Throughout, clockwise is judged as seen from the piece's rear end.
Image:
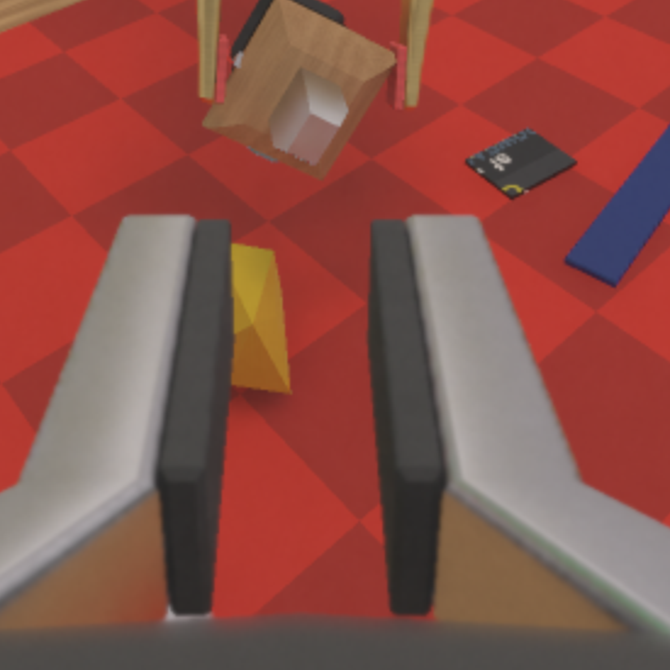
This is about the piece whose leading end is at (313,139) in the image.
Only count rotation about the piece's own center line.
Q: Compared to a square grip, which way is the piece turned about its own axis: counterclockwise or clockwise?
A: Counterclockwise
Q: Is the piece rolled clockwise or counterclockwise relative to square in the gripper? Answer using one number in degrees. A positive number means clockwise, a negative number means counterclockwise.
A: -24.5
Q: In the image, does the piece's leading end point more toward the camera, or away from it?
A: Toward
